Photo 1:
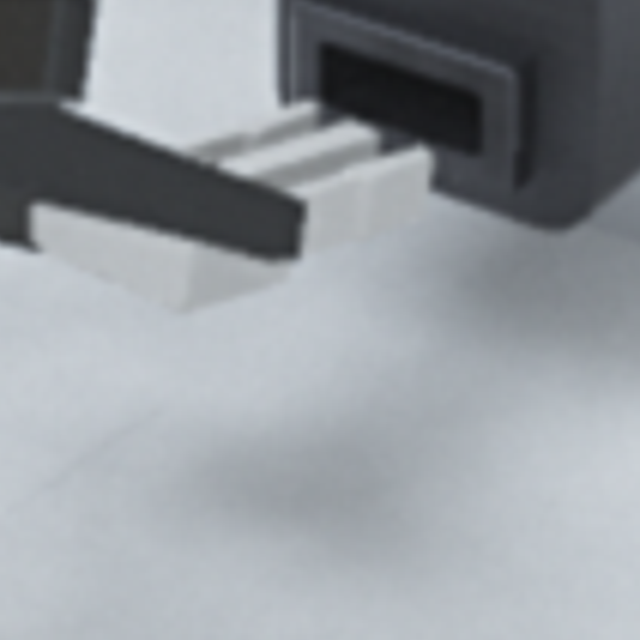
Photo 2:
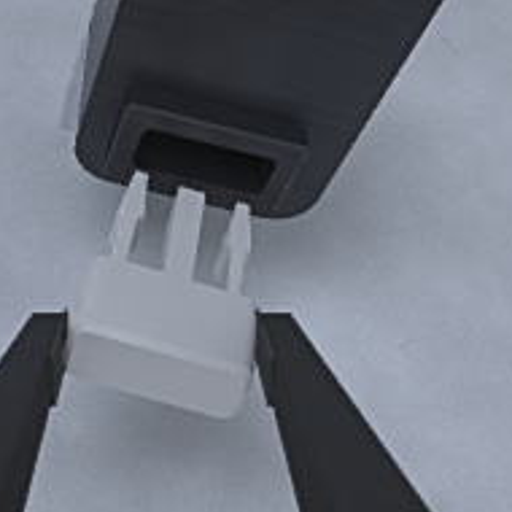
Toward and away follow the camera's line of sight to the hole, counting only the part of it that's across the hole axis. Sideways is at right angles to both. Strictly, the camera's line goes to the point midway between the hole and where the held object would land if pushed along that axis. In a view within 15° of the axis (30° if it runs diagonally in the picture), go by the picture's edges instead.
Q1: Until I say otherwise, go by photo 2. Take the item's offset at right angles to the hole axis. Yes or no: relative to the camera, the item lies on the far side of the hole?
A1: Yes

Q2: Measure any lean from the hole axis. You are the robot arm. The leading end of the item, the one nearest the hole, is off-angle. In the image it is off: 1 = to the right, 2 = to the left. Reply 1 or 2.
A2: 1

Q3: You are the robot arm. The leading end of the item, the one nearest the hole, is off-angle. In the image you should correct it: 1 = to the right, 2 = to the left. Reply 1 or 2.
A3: 2

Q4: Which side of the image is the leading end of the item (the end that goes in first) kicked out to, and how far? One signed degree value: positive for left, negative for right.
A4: -4°

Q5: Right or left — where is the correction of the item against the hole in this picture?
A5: Right

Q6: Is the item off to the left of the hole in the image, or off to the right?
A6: It's off to the left.

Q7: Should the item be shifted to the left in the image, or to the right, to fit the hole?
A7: It should be shifted to the right.

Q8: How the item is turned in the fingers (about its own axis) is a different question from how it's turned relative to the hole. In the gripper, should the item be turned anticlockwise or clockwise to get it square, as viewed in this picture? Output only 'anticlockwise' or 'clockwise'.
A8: anticlockwise

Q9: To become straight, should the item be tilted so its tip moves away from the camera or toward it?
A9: It should be tilted so its tip moves toward the camera.

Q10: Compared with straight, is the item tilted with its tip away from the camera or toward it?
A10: It's tilted with its tip away from the camera.

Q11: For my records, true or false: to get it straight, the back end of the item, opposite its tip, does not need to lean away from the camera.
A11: False
